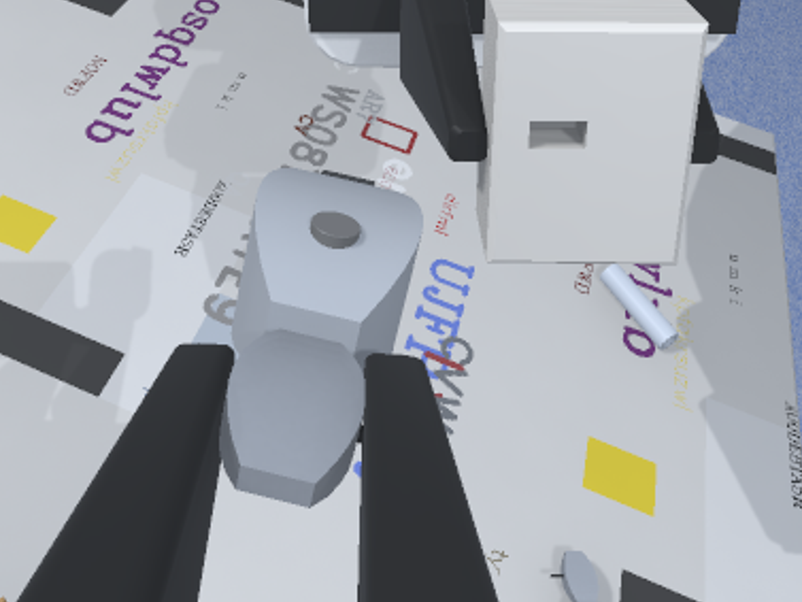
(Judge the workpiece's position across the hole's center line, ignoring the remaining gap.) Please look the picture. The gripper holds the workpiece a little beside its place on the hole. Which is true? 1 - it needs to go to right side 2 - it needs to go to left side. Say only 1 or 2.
1
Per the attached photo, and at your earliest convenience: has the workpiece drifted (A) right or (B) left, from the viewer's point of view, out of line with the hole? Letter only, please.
B
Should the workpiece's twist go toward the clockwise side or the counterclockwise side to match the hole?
counterclockwise
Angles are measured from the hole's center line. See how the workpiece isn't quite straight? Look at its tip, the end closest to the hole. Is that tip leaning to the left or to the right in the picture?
Right
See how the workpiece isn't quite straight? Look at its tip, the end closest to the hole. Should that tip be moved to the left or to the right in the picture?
Left
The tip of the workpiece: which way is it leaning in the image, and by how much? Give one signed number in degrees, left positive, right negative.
-3°
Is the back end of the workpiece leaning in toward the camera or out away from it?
toward
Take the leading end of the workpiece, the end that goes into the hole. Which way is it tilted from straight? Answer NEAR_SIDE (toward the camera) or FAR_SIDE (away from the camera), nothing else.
FAR_SIDE
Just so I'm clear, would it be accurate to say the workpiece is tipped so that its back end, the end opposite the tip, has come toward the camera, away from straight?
Yes
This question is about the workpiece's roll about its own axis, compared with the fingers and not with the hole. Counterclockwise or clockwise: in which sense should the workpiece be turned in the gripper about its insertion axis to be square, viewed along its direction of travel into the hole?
Counterclockwise
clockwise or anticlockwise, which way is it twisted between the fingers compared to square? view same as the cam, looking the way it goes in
clockwise
